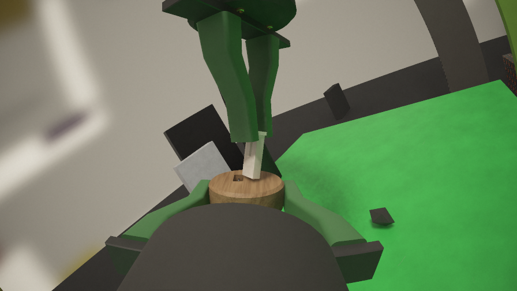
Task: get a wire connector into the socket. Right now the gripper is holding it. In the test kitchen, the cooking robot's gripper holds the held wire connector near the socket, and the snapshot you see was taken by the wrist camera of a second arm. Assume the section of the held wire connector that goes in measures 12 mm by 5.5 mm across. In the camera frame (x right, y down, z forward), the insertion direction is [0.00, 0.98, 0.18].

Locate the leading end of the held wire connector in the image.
[250, 177]
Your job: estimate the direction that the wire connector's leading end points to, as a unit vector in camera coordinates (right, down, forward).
[-0.12, 0.99, 0.03]
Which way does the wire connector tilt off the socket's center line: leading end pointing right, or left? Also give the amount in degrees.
7° left
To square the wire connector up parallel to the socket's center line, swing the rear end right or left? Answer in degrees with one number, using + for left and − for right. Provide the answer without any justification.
7
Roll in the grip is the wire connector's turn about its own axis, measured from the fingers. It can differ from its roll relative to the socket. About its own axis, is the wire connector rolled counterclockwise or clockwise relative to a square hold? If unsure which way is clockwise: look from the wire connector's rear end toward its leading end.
Clockwise
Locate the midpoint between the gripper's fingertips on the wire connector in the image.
[252, 139]
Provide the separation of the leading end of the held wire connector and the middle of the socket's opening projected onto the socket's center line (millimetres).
1.5
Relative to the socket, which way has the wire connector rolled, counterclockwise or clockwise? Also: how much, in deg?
34° counterclockwise
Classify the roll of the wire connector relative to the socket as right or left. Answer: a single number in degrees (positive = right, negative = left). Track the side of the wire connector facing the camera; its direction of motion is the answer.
34
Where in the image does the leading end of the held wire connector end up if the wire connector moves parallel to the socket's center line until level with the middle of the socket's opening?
[250, 179]
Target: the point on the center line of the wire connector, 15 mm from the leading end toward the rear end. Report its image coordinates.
[253, 152]
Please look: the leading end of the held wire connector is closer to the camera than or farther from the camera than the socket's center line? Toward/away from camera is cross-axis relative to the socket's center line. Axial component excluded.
Closer
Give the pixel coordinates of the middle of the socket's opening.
[238, 177]
